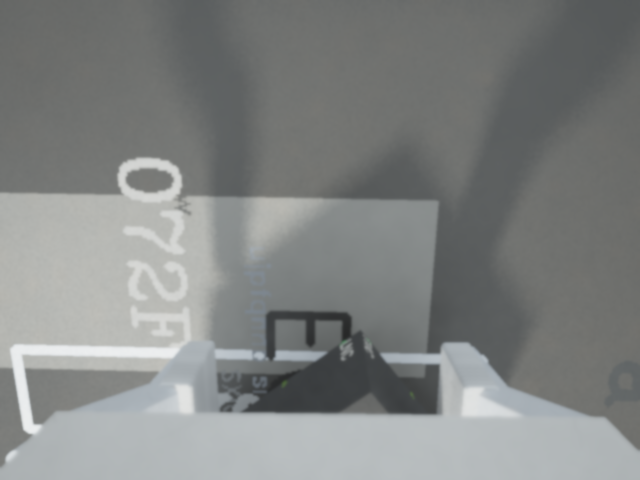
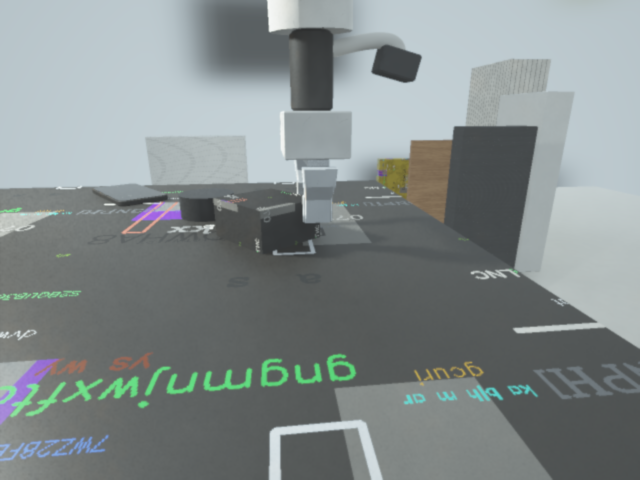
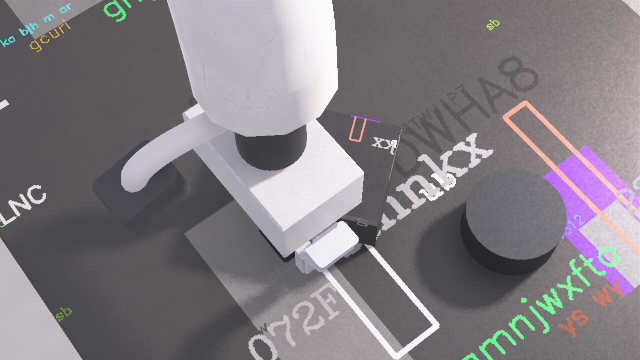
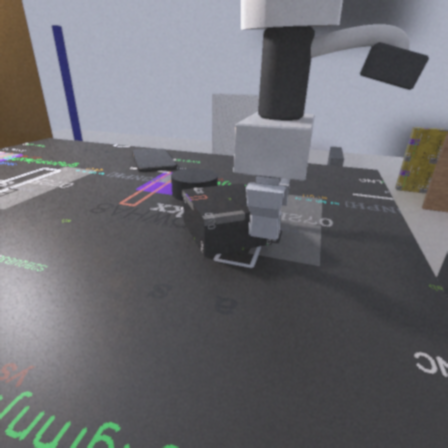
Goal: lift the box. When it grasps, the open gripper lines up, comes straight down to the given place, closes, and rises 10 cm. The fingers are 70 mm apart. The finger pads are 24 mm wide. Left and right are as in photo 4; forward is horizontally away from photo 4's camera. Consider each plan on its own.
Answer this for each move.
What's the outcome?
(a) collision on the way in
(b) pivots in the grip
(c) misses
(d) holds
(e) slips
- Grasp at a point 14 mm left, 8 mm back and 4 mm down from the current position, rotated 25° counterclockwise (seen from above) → a
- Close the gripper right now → e
